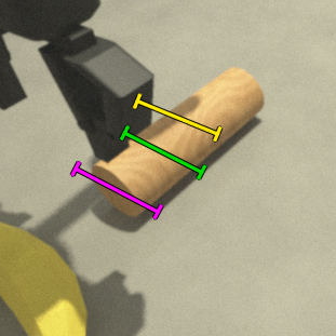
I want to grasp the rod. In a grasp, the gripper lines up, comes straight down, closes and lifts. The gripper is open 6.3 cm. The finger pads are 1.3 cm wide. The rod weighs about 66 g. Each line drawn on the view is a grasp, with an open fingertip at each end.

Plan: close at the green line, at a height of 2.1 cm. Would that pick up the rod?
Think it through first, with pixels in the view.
Open fingertips: (124, 133) and (201, 172)
Way in: clear.
The fingers overlap it by 1.4 cm from their tips.
Width at the pads: 3.3 cm
Once gripped, the pads press on it about 15° from head-on.
Weight: about 66 g
Center of mass: (186, 135), 2.2 cm horizontally from the middle of where it's gripped
The pads can hold that.
Answer: Yes
